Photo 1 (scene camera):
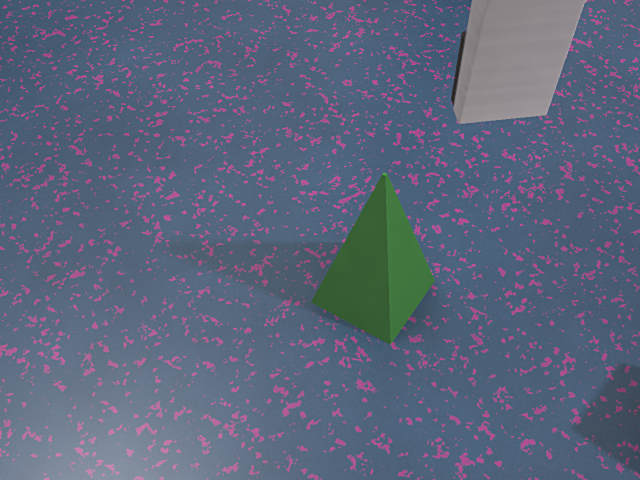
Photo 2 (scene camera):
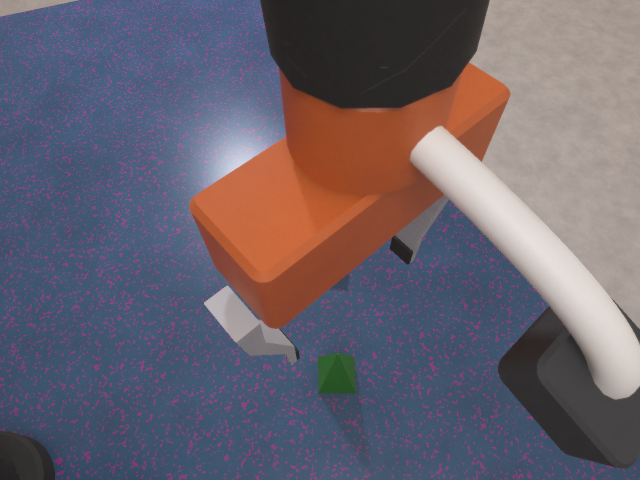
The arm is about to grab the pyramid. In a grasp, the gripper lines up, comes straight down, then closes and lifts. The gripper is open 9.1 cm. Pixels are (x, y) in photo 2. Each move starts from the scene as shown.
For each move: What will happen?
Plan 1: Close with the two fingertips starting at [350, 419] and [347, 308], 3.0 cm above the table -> It's held firmly, and lifts cleanly.
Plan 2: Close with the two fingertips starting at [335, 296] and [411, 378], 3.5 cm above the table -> The fingers miss it, and close on air.
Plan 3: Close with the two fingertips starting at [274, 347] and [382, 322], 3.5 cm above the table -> The fingers miss it, and close on air.
